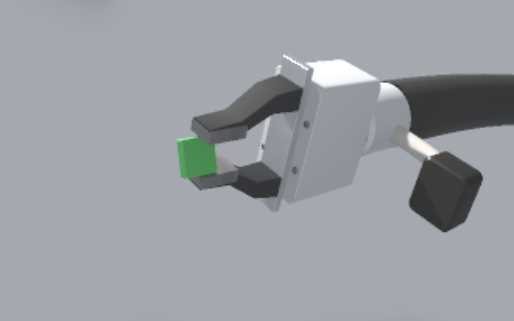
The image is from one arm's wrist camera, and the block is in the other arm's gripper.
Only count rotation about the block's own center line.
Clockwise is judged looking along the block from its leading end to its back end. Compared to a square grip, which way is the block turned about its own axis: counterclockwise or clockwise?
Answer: Counterclockwise
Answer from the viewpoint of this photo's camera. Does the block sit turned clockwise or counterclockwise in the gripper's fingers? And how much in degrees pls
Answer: Counterclockwise, 27°
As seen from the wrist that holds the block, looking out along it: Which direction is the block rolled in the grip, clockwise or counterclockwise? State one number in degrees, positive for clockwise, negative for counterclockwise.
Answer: 27
